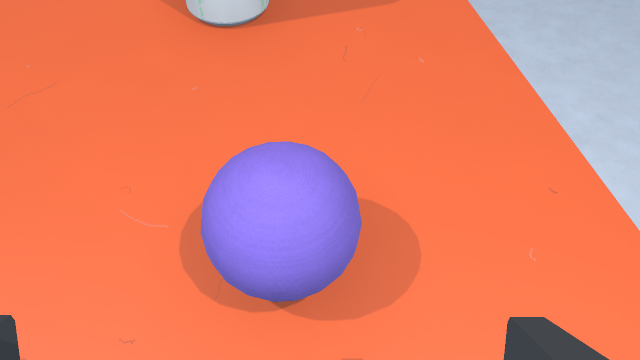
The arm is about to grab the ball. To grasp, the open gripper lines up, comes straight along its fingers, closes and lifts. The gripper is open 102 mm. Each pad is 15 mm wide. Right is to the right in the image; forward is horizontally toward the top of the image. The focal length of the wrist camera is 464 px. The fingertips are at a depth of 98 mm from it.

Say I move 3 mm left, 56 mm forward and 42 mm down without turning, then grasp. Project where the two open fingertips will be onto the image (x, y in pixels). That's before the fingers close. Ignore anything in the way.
(132, 229) and (419, 231)

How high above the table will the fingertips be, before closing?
29 mm

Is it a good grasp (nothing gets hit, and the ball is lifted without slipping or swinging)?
Yes.
